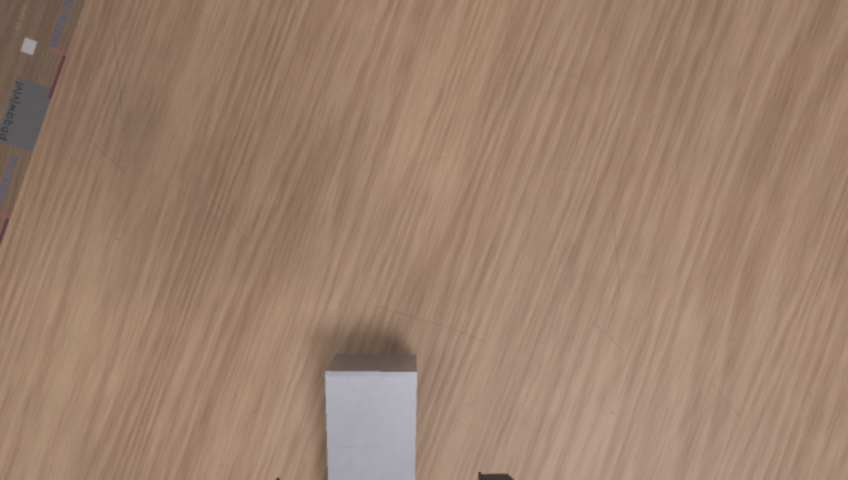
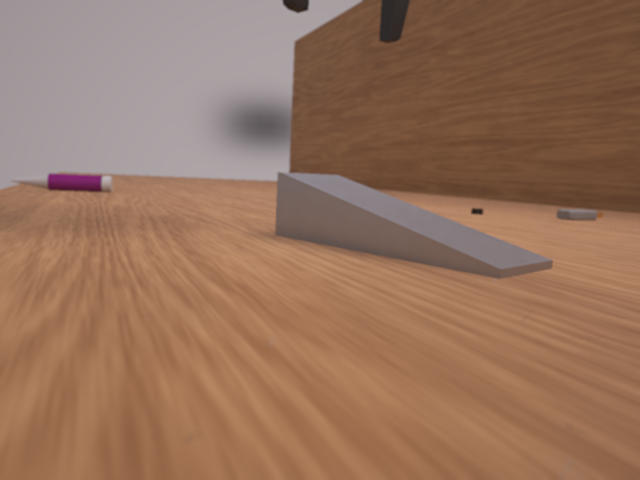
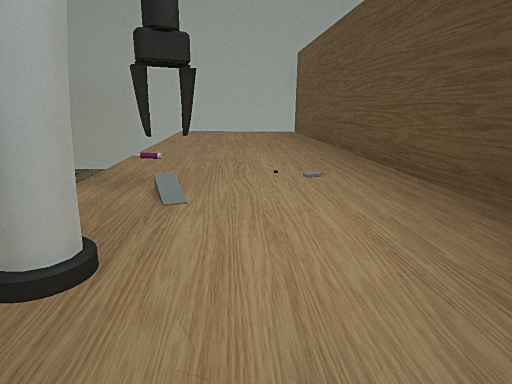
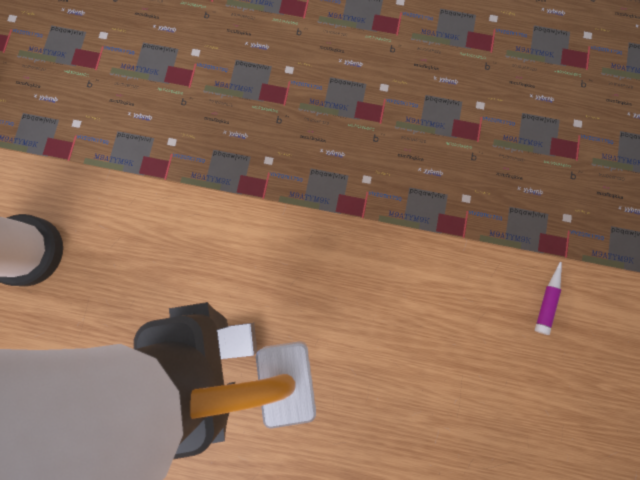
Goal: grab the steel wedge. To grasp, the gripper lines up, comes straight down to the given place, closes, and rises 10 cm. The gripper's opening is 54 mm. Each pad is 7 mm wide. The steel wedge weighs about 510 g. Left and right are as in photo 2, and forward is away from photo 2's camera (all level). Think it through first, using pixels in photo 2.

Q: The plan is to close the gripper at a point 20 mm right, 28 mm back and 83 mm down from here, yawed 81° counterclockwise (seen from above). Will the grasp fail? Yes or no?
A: Open fingertips: [346, 212] and [435, 225]
Their height above the table: 12 mm
Way in: a finger hits the steel wedge at [335, 182].
Answer: Yes
